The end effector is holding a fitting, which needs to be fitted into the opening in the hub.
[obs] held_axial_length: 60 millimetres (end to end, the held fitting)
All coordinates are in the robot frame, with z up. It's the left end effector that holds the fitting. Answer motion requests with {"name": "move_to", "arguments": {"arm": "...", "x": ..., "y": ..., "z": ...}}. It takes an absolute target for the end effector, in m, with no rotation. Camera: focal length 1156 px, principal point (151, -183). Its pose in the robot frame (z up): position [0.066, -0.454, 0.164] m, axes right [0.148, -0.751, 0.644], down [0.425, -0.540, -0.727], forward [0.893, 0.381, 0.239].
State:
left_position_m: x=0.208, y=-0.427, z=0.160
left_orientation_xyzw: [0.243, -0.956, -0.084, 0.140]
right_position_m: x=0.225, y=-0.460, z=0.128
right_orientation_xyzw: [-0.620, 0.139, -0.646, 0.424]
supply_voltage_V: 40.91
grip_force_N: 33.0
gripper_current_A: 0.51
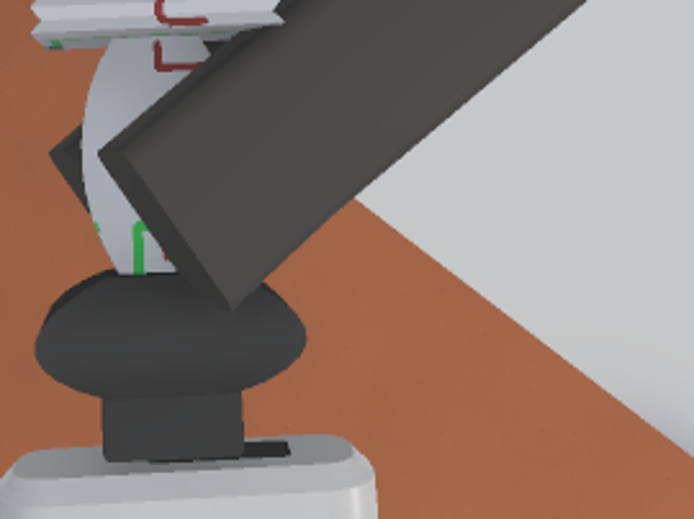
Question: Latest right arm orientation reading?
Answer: [-0.620, 0.139, -0.646, 0.424]
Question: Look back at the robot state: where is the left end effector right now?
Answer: x=0.208, y=-0.427, z=0.160
